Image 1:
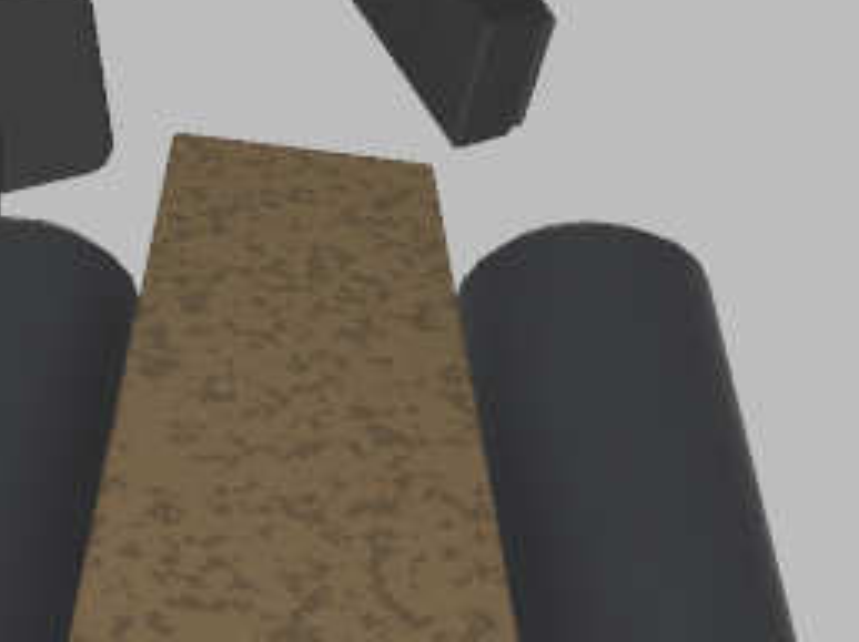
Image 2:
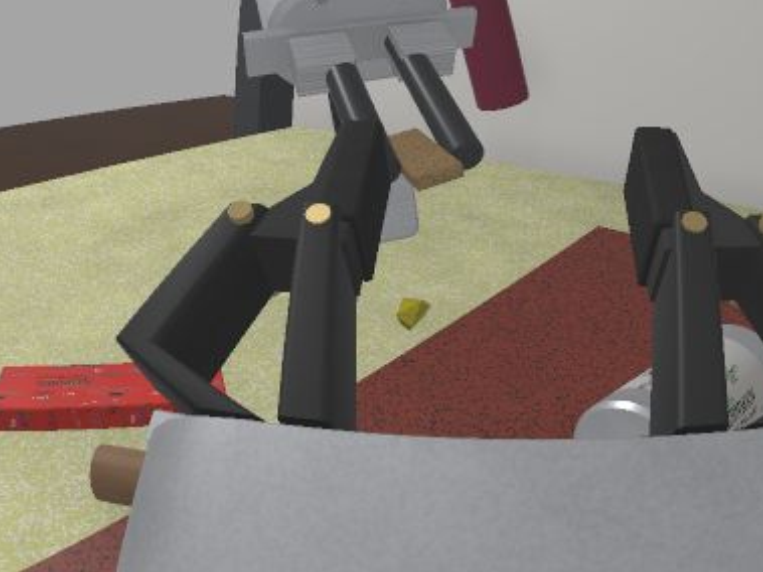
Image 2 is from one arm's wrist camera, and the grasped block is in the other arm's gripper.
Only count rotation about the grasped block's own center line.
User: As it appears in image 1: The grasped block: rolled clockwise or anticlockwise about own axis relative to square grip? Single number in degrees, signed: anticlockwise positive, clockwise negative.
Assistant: -7

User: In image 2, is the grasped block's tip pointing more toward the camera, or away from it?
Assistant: Toward

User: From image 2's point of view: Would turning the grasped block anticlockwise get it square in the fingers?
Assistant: No

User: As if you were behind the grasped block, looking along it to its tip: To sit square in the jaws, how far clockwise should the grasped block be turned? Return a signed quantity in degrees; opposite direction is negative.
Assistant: -7
